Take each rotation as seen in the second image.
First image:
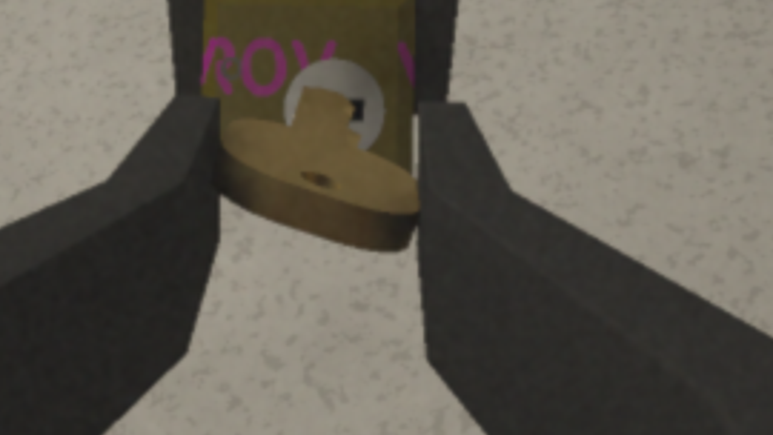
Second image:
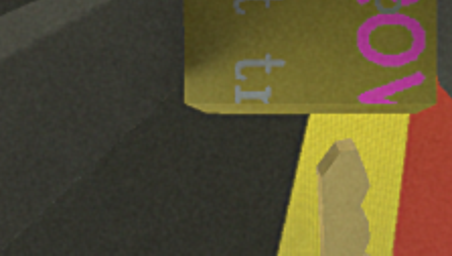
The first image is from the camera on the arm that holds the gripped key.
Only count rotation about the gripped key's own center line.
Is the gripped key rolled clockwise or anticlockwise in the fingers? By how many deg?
anticlockwise, 17°
